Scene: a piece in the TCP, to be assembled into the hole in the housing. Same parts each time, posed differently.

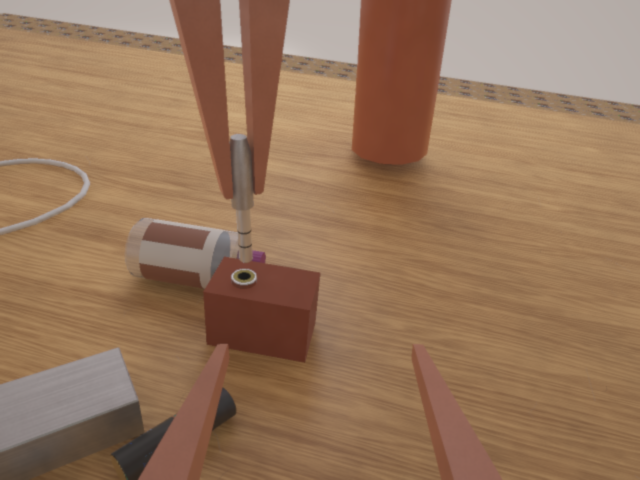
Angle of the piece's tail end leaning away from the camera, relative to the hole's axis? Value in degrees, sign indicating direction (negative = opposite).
0
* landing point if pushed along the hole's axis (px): (246, 279)
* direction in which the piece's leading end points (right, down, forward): [-0.03, 0.83, 0.55]

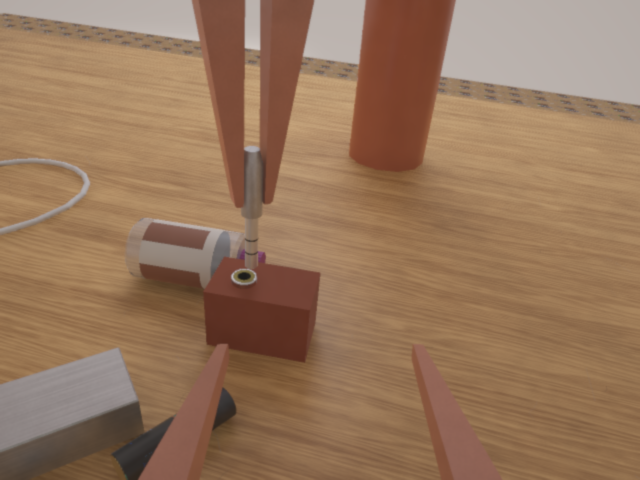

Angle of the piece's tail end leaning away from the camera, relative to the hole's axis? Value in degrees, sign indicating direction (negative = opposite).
0
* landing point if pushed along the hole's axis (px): (251, 274)
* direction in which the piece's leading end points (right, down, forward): [-0.08, 0.84, 0.54]

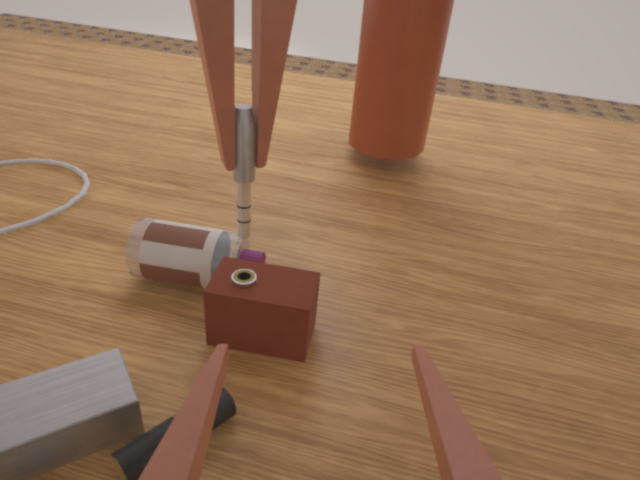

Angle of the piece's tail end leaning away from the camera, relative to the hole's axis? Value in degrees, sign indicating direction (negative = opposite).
0
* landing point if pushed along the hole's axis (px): (244, 276)
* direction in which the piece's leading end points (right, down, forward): [-0.08, 0.84, 0.54]

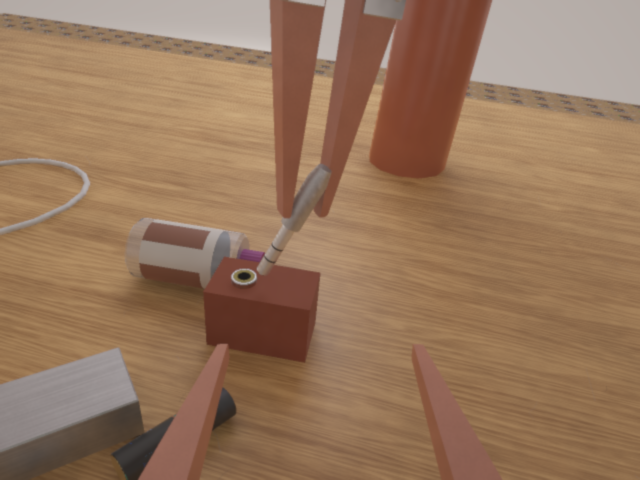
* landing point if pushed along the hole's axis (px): (261, 282)
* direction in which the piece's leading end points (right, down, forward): [-0.49, 0.75, 0.45]

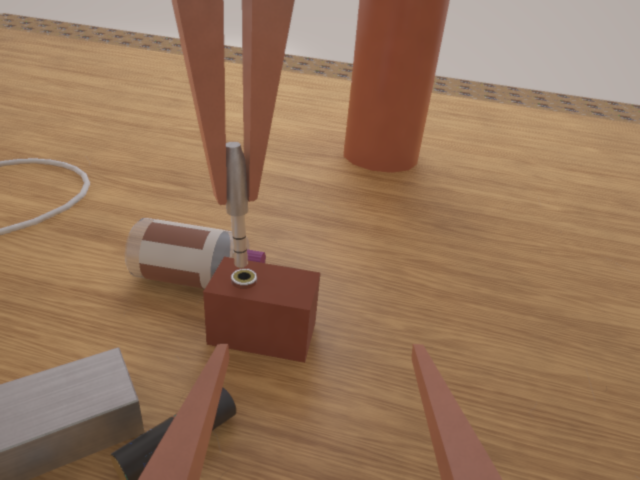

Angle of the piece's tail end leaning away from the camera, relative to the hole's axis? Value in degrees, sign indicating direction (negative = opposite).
1
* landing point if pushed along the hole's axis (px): (241, 276)
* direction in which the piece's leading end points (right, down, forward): [-0.03, 0.84, 0.54]

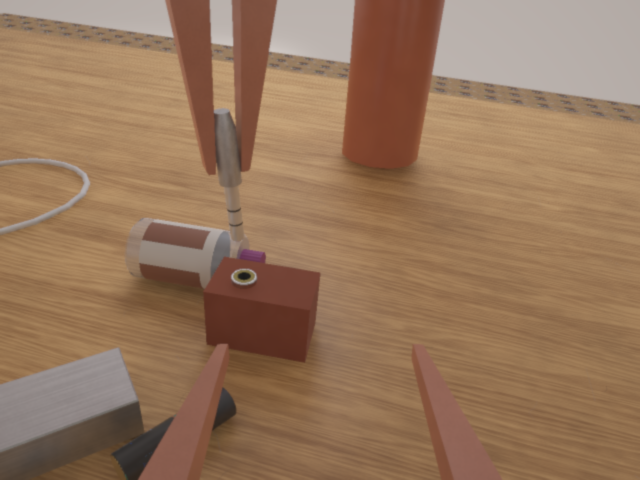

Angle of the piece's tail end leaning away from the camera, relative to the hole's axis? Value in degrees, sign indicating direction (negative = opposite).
-1
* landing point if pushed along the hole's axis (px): (238, 276)
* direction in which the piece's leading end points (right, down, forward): [0.01, 0.82, 0.58]

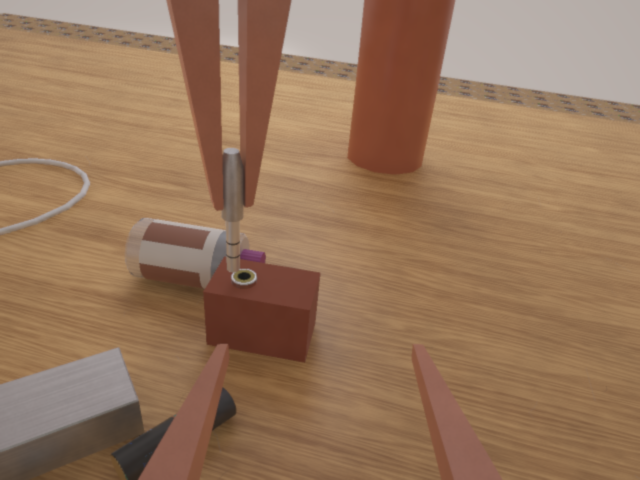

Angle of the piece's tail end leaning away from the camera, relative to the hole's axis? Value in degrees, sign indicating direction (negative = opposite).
0
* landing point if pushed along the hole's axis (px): (233, 277)
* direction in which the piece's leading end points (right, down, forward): [-0.08, 0.84, 0.54]

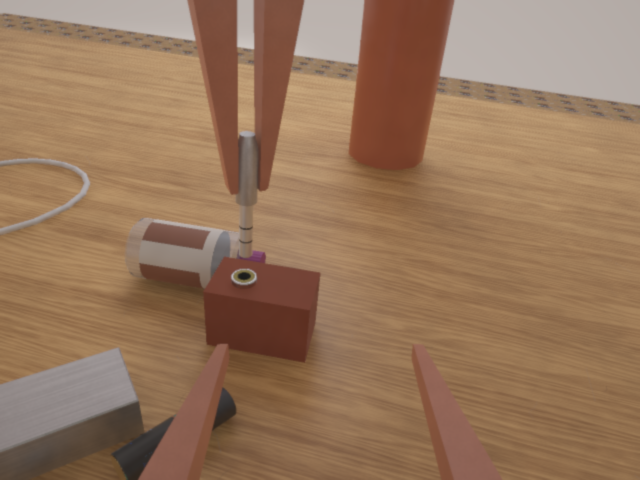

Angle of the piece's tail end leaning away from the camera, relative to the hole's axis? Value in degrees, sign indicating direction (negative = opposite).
0
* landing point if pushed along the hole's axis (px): (245, 274)
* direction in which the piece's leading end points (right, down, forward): [-0.09, 0.84, 0.54]
